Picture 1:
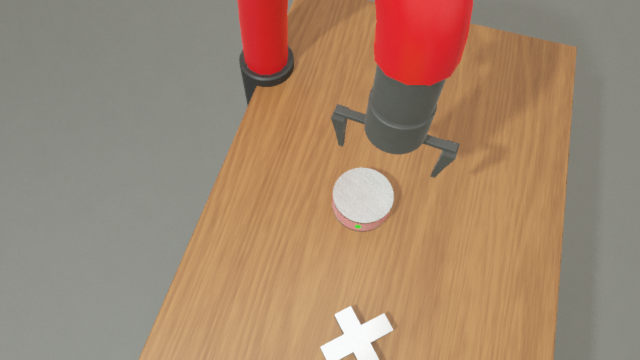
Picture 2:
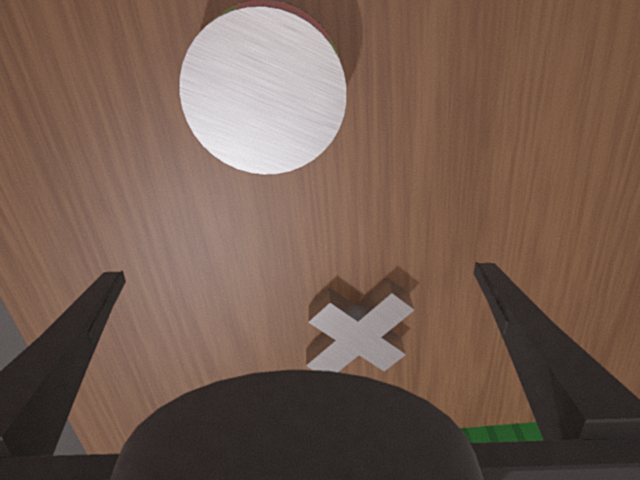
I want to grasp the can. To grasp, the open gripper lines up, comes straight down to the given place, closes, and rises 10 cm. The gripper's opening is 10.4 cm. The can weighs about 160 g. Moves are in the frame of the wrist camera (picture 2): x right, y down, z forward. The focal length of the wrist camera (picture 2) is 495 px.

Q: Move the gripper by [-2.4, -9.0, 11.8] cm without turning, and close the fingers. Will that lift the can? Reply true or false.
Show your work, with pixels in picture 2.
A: Open fingertips: [166, 92] and [360, 89]
Their height above the table: 2.1 cm
Way in: clear.
The fingers overlap it by 1.4 cm from their tips.
Width at the pads: 8.4 cm
Once gripped, the pads press on it head-on.
Weight: about 160 g
Center of mass: [266, 88], 0.0 cm horizontally from the middle of where it's gripped
The pads can hold that.
Answer: true
